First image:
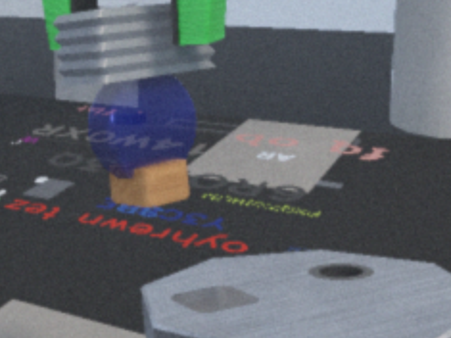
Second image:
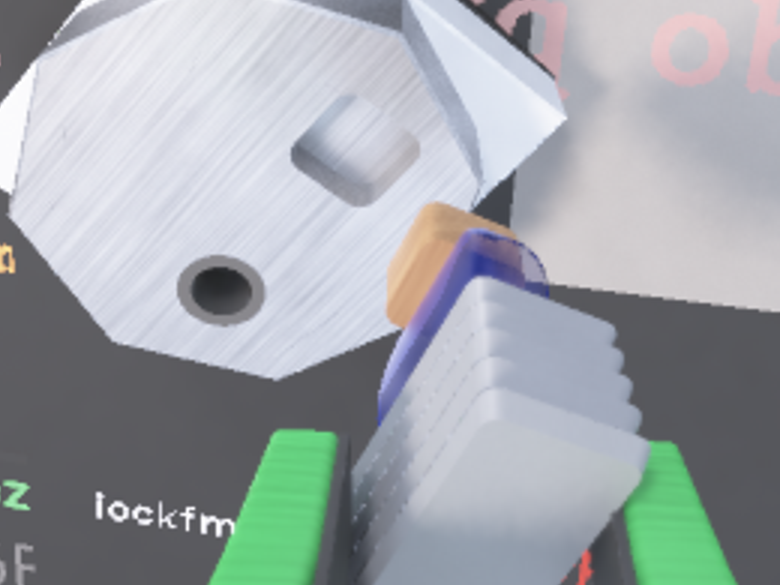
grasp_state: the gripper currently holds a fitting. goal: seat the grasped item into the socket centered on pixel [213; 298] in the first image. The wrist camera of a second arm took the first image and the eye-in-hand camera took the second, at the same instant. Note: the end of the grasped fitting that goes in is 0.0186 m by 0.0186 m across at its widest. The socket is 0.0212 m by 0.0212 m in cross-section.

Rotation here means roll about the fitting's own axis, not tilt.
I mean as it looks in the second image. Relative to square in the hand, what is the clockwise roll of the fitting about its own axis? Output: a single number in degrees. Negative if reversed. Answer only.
26

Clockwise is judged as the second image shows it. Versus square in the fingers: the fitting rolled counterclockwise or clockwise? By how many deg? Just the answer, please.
Clockwise, 26°

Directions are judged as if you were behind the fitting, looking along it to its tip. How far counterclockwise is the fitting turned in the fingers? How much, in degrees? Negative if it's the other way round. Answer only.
-26

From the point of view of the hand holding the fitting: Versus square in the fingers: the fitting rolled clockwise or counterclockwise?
Clockwise
